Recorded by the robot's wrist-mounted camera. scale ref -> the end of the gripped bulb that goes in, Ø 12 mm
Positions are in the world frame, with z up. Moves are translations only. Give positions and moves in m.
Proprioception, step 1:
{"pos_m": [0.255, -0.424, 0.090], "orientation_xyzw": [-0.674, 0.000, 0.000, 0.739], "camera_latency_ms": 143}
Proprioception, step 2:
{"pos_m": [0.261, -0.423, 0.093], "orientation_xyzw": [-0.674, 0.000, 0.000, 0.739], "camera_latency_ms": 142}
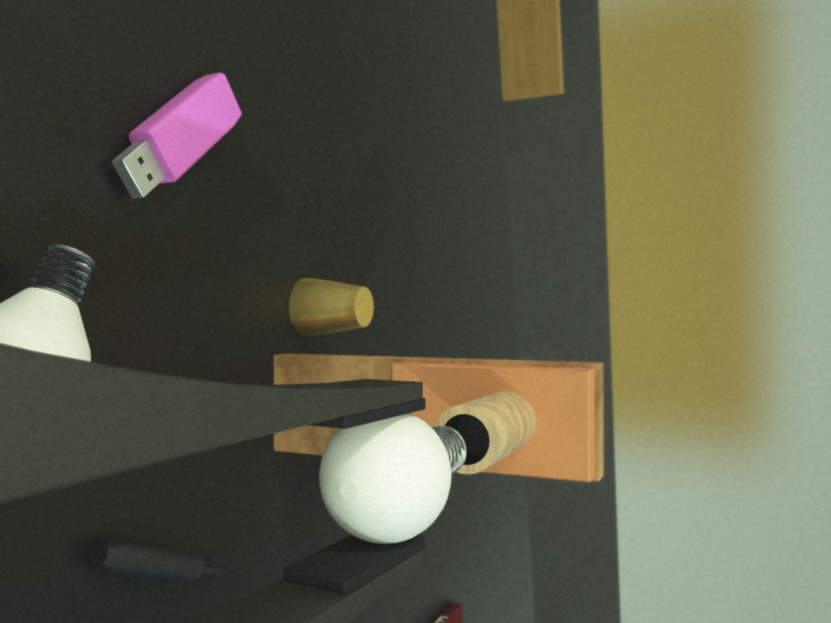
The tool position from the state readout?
[0.261, -0.423, 0.093]

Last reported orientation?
[-0.674, 0.000, 0.000, 0.739]

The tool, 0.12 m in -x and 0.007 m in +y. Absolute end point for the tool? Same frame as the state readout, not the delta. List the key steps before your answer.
Now at [0.261, -0.423, 0.093]
Move by [-0.120, 0.007, 0.000]
x: 0.261 - 0.120 = 0.141
y: -0.423 + 0.007 = -0.416
z: 0.093 + 0.000 = 0.093
So: [0.141, -0.416, 0.093]

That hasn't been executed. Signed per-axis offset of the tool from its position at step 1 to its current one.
[0.006, 0.001, 0.003]
